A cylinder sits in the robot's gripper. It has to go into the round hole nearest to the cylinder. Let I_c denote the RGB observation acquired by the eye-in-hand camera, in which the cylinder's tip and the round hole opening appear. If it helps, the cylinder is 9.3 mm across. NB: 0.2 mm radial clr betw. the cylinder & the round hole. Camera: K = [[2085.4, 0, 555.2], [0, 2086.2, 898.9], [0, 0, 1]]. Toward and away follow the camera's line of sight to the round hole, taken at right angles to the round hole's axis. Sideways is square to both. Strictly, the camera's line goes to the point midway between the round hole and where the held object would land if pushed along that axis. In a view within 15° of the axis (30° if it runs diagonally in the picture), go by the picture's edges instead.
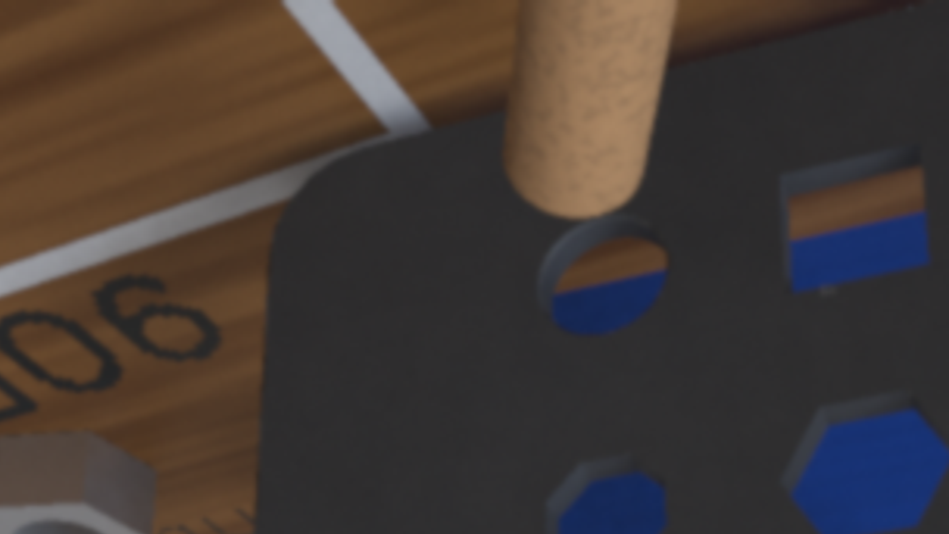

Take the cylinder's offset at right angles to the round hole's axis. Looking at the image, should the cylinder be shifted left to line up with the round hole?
Yes

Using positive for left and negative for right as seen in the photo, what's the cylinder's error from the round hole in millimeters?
-1.5 mm

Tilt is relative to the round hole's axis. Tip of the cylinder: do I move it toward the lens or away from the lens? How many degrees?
Toward the lens, 11°

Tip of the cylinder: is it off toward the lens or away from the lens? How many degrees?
Away from the lens, 11°

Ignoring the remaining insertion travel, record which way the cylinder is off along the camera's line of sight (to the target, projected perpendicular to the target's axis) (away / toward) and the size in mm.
Toward, 2.7 mm

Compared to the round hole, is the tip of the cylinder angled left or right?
Left.
